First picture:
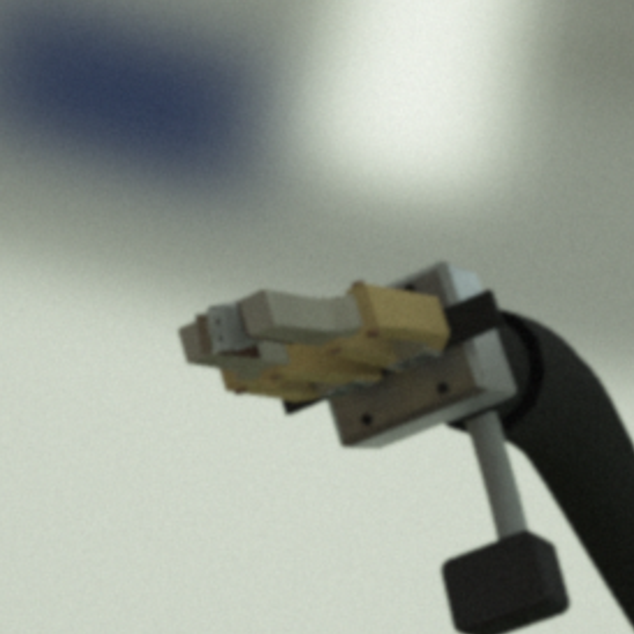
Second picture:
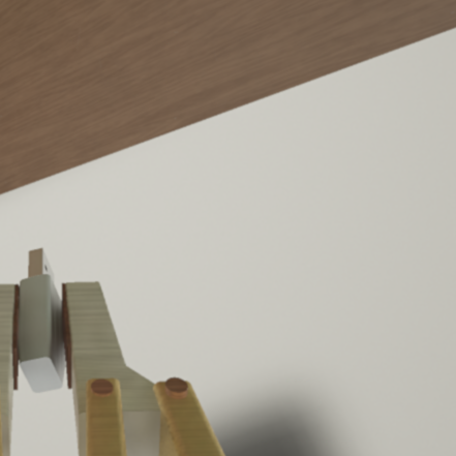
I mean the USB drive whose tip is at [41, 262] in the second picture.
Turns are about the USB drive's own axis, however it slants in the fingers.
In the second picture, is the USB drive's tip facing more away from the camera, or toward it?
away
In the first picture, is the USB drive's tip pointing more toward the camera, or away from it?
toward
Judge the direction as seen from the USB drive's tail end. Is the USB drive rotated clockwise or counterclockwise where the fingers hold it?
counterclockwise
